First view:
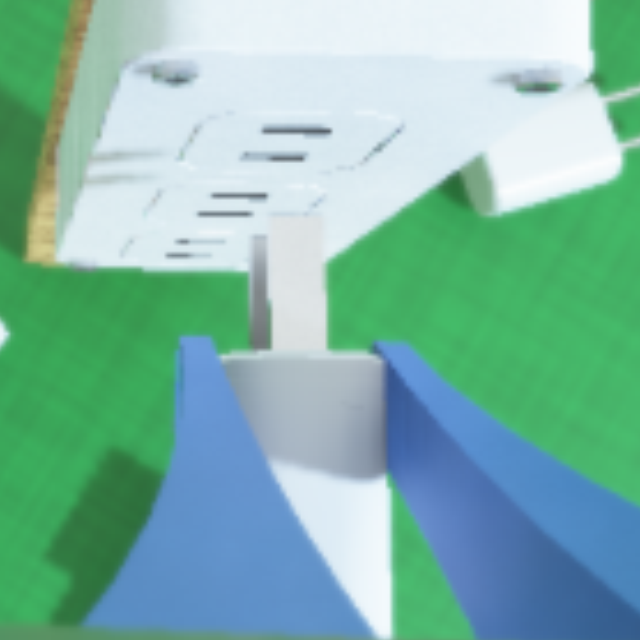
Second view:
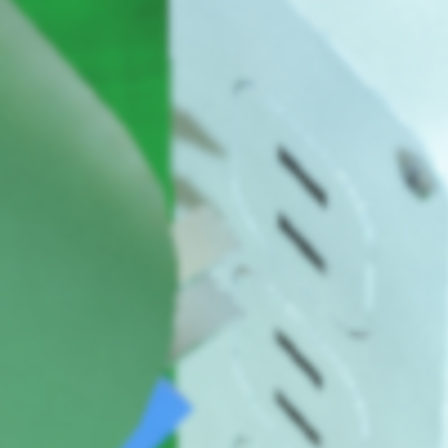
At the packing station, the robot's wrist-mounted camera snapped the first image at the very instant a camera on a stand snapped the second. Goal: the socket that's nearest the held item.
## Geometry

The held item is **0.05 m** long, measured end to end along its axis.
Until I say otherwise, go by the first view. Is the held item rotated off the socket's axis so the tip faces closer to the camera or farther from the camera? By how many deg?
0°
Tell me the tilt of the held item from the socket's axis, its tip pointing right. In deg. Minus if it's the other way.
-1
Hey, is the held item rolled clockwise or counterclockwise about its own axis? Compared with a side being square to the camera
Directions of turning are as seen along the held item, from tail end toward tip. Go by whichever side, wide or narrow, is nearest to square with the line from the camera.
Clockwise
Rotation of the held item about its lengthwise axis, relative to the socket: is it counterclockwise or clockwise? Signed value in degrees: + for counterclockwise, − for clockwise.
1
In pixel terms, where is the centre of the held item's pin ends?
x=284, y=224
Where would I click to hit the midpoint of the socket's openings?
x=284, y=144
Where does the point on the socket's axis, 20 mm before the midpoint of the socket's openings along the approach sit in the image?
x=285, y=308
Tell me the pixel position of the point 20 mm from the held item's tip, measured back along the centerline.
x=287, y=390
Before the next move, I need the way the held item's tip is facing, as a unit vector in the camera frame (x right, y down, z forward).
[0.01, -0.99, 0.14]
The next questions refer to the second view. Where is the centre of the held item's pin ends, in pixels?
x=226, y=260
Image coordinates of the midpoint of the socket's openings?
x=301, y=210
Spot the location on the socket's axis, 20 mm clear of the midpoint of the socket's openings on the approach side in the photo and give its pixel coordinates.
x=147, y=309
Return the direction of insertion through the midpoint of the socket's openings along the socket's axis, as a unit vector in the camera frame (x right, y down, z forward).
[0.79, -0.51, 0.35]
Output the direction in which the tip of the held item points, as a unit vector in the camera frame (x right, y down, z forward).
[0.78, -0.52, 0.36]
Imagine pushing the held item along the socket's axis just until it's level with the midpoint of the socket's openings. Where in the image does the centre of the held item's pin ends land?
x=301, y=211
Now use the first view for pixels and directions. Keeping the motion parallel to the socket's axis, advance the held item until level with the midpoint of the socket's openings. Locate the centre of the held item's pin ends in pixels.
x=284, y=144
